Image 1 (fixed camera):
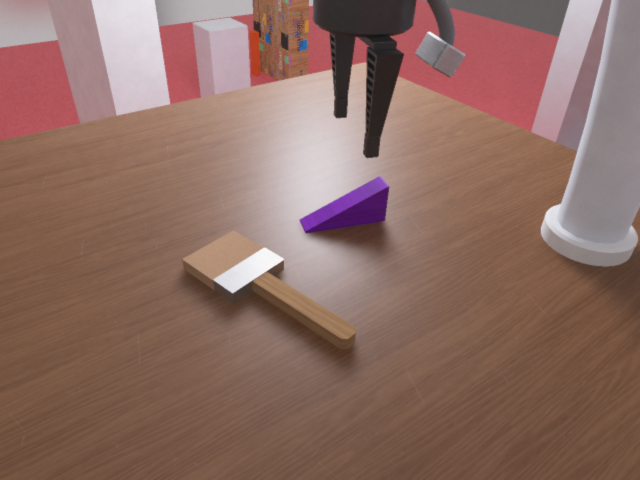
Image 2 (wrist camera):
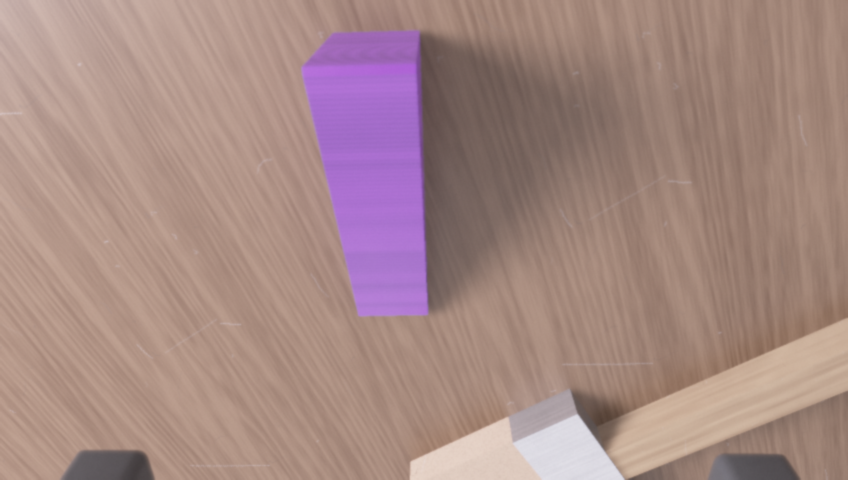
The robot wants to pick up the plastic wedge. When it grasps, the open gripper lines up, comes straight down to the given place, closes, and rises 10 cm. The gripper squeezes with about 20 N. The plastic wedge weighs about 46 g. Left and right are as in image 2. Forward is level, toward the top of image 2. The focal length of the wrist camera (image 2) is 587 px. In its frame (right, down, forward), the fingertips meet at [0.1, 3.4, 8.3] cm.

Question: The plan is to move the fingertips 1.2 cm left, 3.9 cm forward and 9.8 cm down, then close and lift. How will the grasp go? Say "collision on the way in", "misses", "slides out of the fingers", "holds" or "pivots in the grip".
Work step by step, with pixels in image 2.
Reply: Open fingertips: [234, 61] and [536, 60]
Their height above the table: 1.1 cm
Way in: clear.
The fingers overlap it by 3.3 cm from their tips.
Width at the pads: 2.2 cm
Once gripped, the pads press on it head-on.
Weight: about 46 g
Center of mass: [379, 164], 2.7 cm horizontally from the middle of where it's gripped
The pads can hold that.
Answer: holds

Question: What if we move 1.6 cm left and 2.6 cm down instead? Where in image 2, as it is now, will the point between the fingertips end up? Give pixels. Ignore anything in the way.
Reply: [343, 358]
